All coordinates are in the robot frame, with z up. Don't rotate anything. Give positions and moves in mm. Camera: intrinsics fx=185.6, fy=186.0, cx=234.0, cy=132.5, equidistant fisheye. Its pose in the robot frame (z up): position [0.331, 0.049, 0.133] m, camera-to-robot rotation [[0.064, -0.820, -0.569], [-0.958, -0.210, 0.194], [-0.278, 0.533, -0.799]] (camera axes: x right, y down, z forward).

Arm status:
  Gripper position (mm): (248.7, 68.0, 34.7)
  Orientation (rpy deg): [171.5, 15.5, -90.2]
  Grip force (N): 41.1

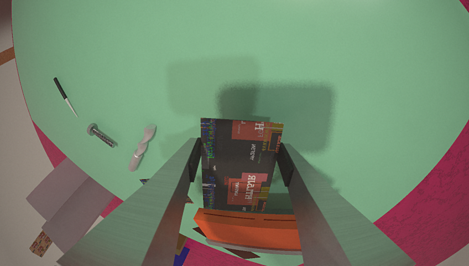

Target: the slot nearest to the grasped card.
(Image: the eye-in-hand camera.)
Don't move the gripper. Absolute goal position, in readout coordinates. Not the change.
(248.7, 68.0, 34.7)
